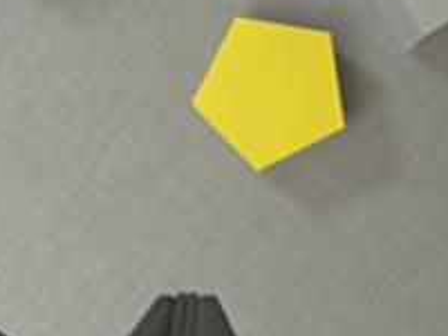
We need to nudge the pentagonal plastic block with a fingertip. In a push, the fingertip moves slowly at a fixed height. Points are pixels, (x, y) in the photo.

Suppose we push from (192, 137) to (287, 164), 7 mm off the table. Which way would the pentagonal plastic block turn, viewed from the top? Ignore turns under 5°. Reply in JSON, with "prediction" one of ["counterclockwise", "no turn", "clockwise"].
{"prediction": "counterclockwise"}

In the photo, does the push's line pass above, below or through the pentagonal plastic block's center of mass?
Below it

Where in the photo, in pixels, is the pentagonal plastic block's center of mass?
(271, 92)
